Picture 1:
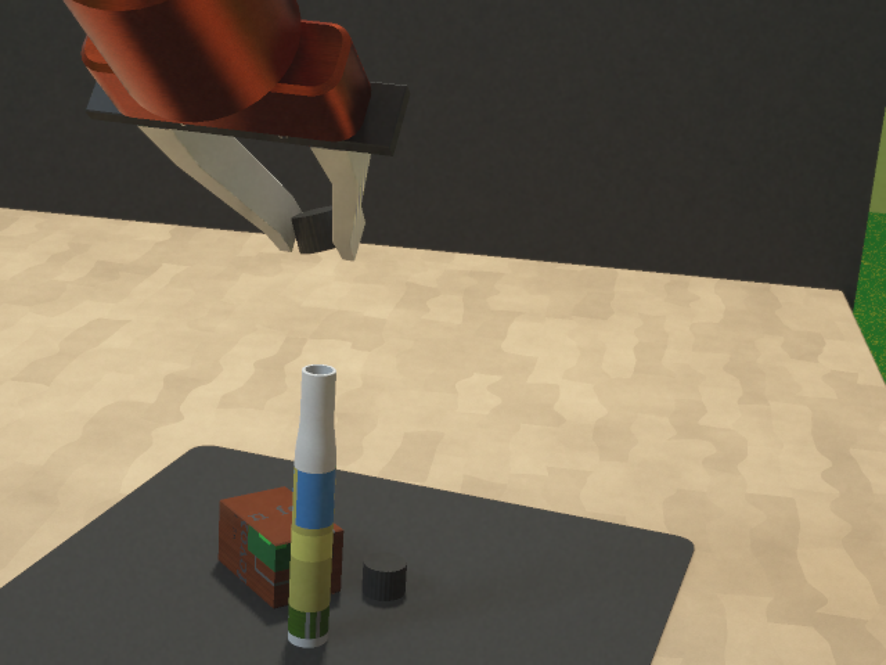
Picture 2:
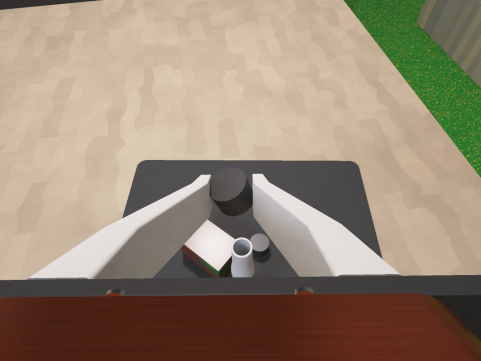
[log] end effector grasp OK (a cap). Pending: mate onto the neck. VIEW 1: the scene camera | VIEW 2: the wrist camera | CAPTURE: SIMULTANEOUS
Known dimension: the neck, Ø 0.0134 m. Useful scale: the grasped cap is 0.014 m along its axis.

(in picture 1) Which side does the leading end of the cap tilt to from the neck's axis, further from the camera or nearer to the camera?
nearer
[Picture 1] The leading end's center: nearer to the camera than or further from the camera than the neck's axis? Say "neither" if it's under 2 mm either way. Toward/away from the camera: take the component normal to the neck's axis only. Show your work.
Picture 1: leading end at [324, 247], neck at [319, 369]
Picture 2: leading end at [236, 199], neck at [241, 247]
Let g be the gap along the axis, d the offset away from picture 1's camera, and s the offset to the right in picture 1
s ≈ 0.0 mm
In picture 1 it looks 46.6 mm out along the axis: 0.94 g + 0.33 d = 46.6
In picture 2 it looks 23.6 mm out along the axis: 0.41 g + 0.87 d + 0.28 s = 23.6
Solving: g = 48.0 mm, d = 4.5 mm
Answer: further
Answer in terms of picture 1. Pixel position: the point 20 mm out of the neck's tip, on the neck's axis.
[321, 320]
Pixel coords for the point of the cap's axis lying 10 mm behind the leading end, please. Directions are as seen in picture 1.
[318, 222]
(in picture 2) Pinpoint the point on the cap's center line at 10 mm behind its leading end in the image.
[229, 188]
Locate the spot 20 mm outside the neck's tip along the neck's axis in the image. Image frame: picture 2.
[241, 232]
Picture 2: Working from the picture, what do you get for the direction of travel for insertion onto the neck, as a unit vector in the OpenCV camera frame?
[0.02, 0.59, 0.81]
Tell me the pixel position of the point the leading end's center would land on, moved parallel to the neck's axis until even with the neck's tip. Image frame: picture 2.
[239, 240]
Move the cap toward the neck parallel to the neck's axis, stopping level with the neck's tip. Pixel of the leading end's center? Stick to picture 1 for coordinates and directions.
[319, 365]
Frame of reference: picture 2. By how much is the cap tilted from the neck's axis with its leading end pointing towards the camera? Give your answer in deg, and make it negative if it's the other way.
1
